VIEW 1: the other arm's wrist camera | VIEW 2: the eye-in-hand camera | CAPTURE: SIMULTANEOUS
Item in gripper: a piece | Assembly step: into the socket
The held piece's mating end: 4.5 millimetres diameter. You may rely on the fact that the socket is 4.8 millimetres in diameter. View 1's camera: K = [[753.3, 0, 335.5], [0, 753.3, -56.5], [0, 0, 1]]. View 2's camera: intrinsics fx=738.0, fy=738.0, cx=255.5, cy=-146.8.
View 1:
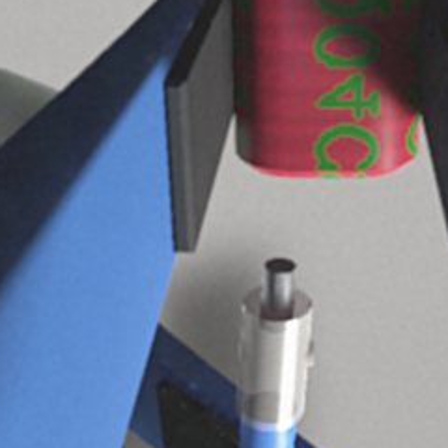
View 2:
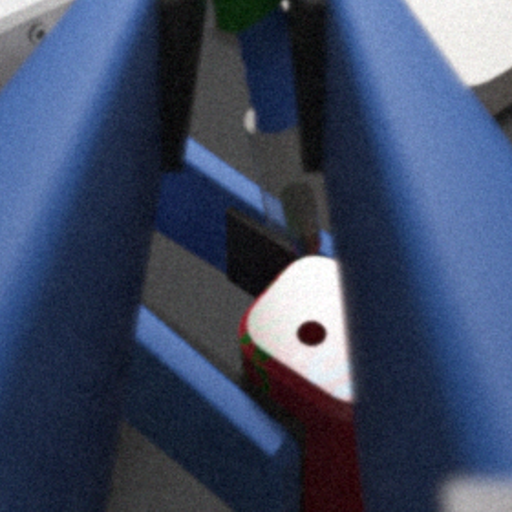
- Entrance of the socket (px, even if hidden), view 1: (300, 141)
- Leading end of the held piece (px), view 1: (280, 265)
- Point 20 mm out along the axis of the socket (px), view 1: (301, 284)
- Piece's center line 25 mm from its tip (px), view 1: (267, 439)
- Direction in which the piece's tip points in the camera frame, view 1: [0.08, -0.99, -0.08]
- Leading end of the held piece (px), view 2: (306, 244)
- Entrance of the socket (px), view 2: (311, 333)
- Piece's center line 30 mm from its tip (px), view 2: (266, 48)
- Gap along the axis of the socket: 1.9 cm
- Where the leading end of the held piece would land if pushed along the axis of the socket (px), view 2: (314, 356)
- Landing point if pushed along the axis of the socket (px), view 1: (278, 133)
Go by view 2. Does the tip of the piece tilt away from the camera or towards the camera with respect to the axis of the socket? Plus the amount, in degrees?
Away, 0.6°
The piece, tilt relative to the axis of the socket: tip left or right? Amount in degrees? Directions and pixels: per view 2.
Right, 6.7°
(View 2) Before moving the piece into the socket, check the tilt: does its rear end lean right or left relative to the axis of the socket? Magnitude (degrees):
Left, 6.7°
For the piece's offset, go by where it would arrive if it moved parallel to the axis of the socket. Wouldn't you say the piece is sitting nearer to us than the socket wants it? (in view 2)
Yes
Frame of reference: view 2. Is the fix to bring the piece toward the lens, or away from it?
Away from the lens, 4 mm.
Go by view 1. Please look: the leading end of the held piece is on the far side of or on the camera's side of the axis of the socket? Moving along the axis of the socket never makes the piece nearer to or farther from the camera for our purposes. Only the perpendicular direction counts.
Far side
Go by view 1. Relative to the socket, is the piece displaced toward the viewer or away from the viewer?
Away from the viewer
